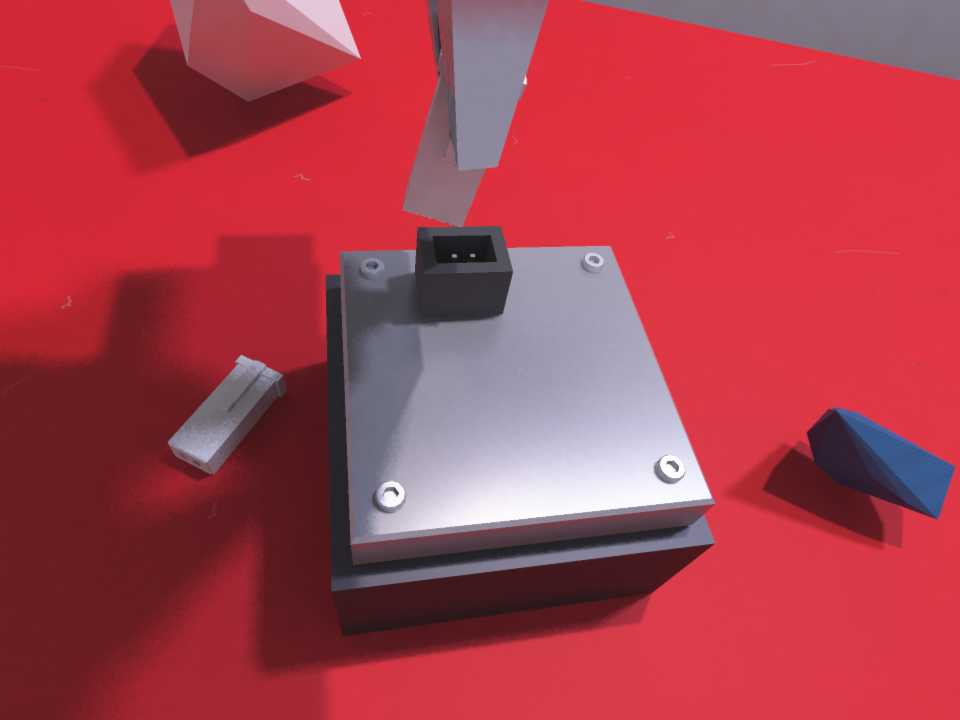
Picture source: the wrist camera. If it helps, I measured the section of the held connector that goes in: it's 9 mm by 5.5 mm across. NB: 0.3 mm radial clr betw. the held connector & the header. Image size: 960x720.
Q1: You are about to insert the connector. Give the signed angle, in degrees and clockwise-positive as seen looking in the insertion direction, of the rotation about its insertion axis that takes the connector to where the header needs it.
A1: -12.0°
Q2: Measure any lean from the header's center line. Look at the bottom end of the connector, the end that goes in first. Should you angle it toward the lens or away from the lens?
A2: away
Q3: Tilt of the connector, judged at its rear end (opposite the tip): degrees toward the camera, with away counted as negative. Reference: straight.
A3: -3.1°
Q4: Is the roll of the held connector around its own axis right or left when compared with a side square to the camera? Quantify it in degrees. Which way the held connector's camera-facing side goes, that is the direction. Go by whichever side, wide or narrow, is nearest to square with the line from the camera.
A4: 6.8° right
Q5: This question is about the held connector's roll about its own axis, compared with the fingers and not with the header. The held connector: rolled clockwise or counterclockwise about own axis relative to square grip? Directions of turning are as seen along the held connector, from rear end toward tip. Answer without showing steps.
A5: clockwise
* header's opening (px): x=464, y=248
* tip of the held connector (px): x=433, y=208
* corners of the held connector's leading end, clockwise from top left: x=406, y=188, x=463, y=206, x=461, y=228, x=402, y=211
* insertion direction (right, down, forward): [-0.12, 0.59, 0.80]
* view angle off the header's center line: 46.9°
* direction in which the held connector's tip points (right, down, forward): [-0.32, 0.60, 0.74]
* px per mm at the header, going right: 6.3
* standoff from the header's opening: 7 mm
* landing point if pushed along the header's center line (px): x=430, y=245
